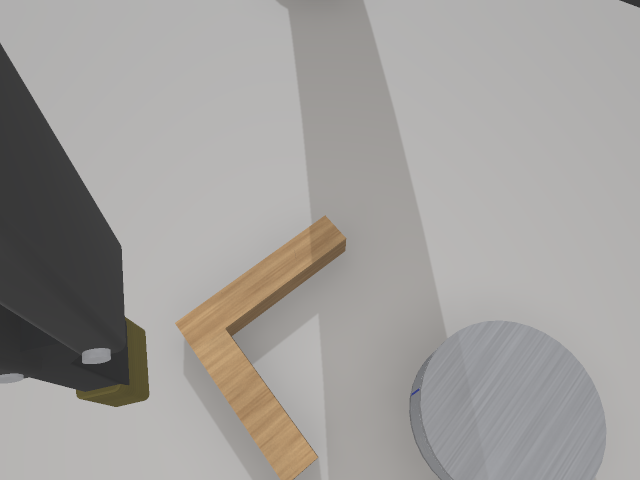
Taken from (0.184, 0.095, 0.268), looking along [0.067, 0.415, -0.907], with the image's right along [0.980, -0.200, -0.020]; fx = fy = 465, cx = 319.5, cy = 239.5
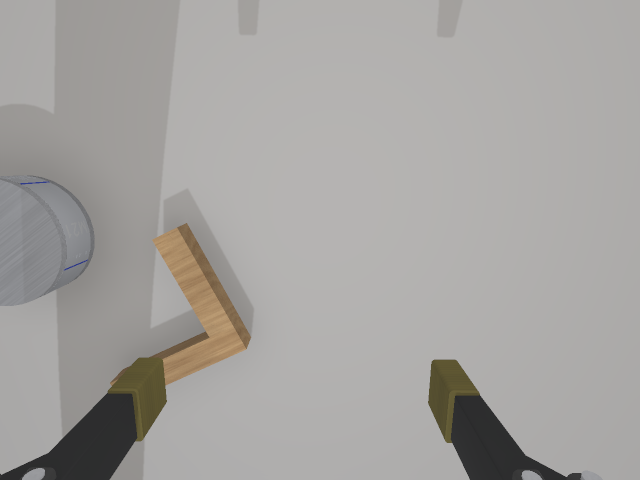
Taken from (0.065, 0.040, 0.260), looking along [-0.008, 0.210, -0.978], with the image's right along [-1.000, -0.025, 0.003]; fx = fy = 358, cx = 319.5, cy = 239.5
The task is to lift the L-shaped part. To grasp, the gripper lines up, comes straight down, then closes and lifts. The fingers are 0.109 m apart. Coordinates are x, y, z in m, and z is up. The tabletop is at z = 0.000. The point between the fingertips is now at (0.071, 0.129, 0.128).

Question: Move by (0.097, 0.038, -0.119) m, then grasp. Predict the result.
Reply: It's held firmly, and lifts cleanly.

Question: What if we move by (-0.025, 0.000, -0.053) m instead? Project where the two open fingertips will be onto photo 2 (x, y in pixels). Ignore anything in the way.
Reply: (250, 325) and (446, 326)

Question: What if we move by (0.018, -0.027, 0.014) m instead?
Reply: (93, 333) and (396, 335)
